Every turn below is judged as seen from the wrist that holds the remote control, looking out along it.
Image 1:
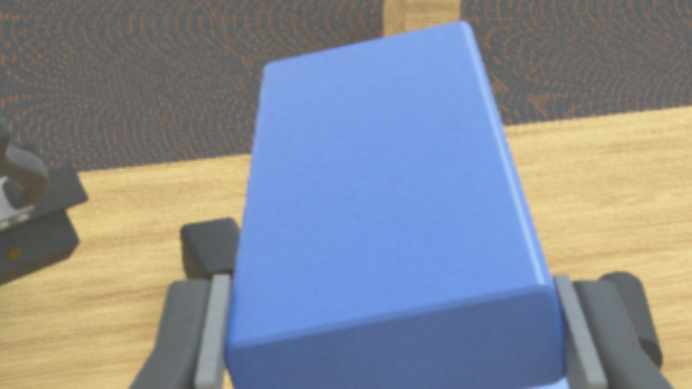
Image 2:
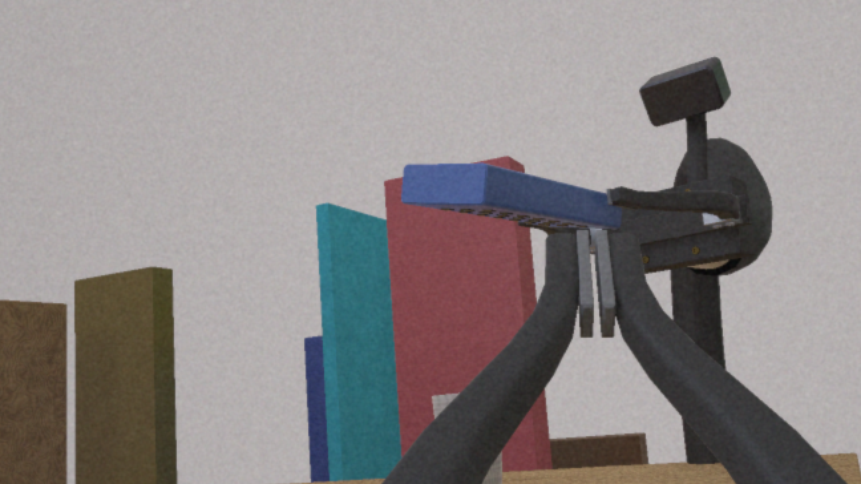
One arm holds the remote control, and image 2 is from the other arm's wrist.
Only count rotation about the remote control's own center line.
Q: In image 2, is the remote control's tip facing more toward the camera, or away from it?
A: Toward

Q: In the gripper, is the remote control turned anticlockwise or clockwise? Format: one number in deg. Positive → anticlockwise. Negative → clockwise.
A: 12.7

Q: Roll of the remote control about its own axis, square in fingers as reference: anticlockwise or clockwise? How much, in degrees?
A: Anticlockwise, 12.7°
